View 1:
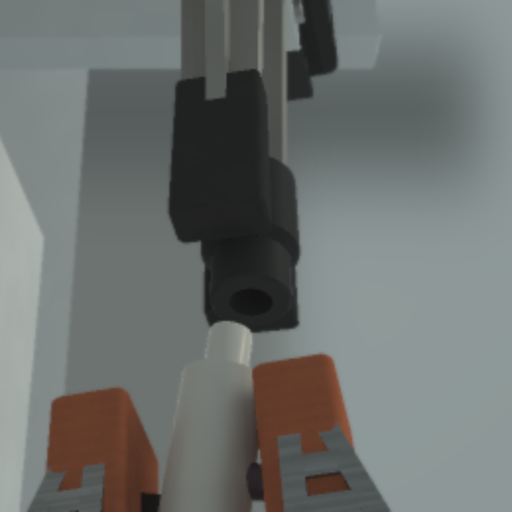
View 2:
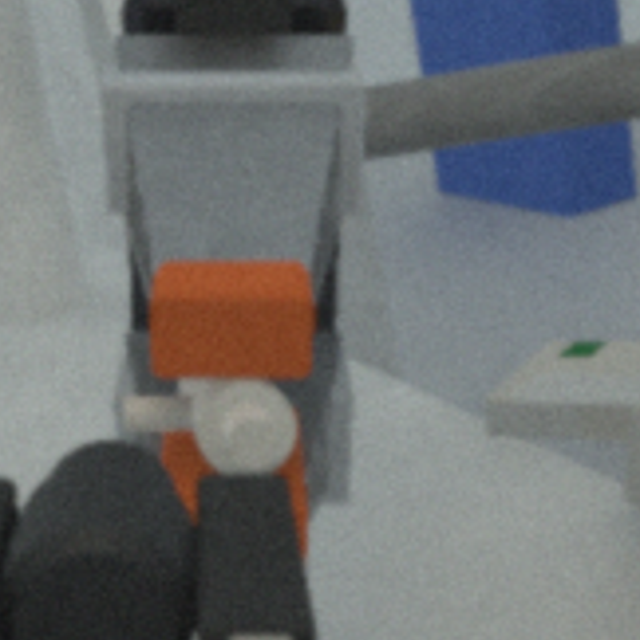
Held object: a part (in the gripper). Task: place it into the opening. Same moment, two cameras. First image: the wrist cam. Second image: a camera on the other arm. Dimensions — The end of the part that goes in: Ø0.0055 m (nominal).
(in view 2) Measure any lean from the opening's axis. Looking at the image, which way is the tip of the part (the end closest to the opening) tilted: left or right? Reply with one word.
right
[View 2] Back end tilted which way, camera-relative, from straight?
Away from the camera.
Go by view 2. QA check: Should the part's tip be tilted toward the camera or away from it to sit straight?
The tip should be tilted 9° away from the camera.
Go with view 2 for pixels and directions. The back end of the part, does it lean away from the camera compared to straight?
Yes
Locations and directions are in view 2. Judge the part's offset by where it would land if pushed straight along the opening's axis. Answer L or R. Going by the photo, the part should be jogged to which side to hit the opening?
L
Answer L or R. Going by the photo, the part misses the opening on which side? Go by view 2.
R
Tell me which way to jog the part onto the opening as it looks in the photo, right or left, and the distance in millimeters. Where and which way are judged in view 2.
Left, 13 millimeters
